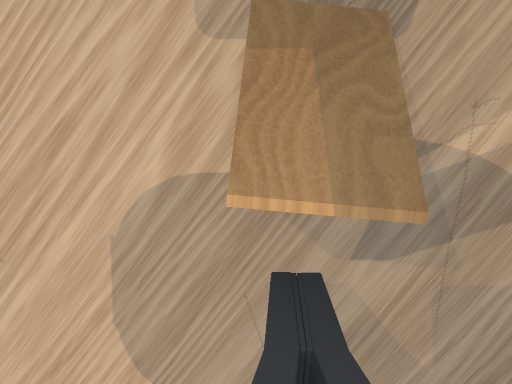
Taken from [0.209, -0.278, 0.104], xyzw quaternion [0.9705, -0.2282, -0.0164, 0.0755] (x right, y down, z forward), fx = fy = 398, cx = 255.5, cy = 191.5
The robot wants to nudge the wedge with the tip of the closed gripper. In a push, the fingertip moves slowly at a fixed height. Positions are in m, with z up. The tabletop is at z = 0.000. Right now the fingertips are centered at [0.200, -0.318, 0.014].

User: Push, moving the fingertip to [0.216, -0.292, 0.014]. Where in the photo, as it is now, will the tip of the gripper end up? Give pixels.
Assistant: [308, 171]

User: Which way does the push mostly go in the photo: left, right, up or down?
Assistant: up

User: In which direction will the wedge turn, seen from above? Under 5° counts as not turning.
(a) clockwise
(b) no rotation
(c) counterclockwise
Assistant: b
